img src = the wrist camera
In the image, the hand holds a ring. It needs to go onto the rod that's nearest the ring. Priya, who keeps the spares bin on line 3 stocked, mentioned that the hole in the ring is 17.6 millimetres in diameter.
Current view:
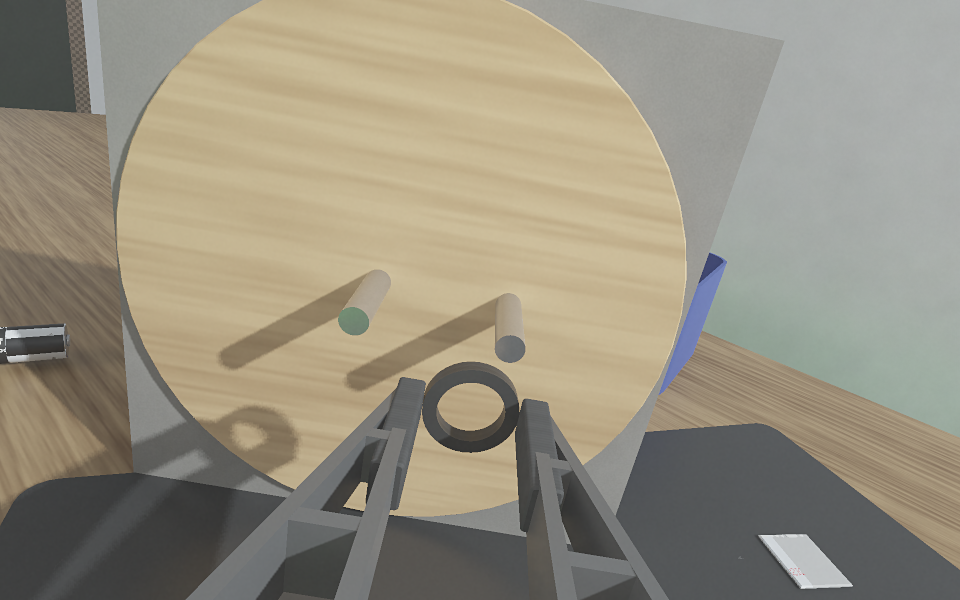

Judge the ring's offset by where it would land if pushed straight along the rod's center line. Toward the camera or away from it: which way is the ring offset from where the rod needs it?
Away

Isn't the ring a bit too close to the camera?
No

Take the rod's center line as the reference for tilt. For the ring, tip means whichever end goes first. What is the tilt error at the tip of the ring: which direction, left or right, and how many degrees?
Left, 4°

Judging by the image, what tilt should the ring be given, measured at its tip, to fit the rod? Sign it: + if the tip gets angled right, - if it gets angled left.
4°

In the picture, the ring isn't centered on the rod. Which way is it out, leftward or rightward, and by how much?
Leftward, 10.4 mm
